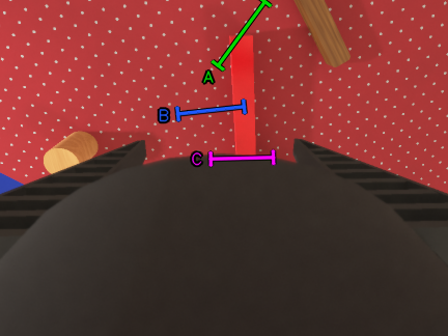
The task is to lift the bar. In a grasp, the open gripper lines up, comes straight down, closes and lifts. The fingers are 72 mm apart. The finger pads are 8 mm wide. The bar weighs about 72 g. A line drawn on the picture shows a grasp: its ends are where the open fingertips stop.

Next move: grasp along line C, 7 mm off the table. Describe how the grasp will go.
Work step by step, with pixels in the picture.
Open fingertips: (210, 158) and (273, 157)
Way in: clear.
The fingers overlap it by 21 mm from their tips.
Width at the pads: 19 mm
Once gripped, the pads press on it head-on.
Weight: about 72 g
Center of mass: (243, 107), 64 mm horizontally from the middle of where it's gripped
The pads can hold that.
Answer: It's held firmly, and lifts cleanly.
